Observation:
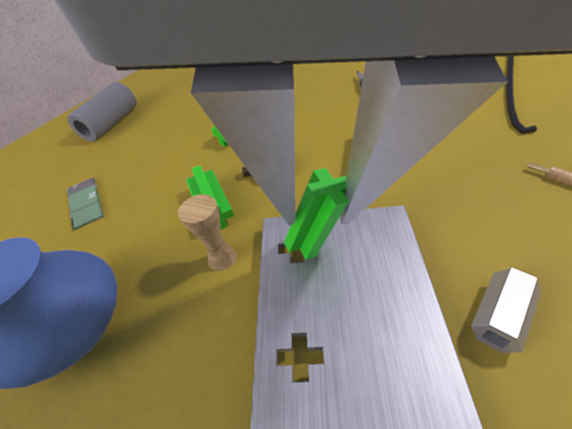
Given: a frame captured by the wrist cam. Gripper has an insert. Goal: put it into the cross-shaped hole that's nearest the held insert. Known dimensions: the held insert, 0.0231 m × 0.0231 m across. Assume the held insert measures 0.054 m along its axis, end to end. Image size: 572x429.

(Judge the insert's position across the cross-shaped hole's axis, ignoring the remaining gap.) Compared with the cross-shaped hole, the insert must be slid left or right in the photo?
Left
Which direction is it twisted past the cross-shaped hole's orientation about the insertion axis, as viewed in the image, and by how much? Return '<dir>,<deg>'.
counterclockwise,25.5
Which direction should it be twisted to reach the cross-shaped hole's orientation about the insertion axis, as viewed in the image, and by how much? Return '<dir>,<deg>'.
clockwise,25.5
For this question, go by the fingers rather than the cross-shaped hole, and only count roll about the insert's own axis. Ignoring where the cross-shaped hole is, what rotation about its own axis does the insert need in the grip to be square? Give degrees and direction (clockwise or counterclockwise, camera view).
25.1° clockwise
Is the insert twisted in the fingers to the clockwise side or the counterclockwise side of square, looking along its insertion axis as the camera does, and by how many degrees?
the counterclockwise side, 25.1 degrees
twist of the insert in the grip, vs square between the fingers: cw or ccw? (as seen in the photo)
ccw
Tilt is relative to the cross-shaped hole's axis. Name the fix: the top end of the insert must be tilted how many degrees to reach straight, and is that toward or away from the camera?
7.4 degrees away from the camera
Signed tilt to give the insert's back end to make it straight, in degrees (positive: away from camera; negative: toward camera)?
+7.4°
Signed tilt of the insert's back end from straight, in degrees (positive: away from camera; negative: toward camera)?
-7.4°
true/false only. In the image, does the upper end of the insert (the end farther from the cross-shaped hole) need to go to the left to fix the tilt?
true
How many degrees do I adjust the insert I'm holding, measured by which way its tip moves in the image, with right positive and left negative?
19.4°
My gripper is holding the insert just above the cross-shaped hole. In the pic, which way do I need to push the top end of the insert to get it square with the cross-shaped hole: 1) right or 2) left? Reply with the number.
2
